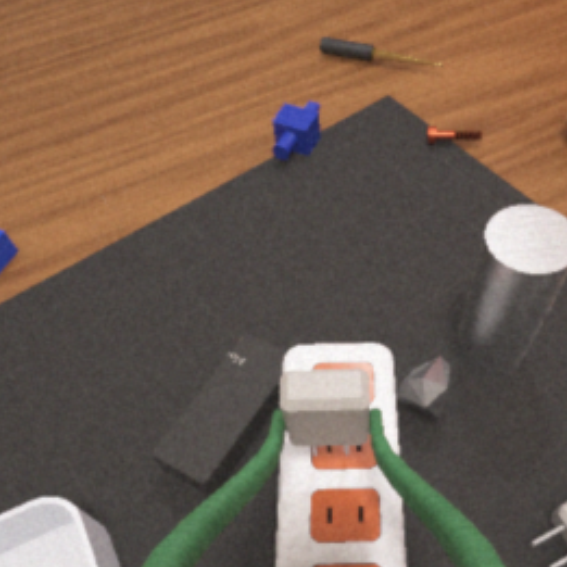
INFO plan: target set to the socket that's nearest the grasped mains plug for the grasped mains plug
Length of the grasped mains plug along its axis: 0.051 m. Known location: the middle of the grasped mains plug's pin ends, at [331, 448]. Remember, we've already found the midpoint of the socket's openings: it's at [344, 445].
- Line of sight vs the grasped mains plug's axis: 24°
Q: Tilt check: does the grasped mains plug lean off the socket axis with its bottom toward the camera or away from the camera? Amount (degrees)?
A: 1° away
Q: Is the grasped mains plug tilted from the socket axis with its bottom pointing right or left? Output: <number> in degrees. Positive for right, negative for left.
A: 1
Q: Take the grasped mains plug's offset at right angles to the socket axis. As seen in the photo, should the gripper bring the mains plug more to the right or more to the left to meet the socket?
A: It should bring it more to the right.
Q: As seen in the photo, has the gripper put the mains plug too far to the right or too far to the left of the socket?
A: It has put it too far to the left.
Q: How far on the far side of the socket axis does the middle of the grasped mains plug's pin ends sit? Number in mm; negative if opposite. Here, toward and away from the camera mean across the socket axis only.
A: -4.9
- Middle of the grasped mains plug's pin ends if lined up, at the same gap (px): [343, 437]
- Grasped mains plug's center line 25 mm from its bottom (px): [328, 421]
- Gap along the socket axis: 7.7 mm
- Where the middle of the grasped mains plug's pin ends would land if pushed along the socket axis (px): [332, 456]
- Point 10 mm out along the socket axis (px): [343, 434]
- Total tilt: 1°
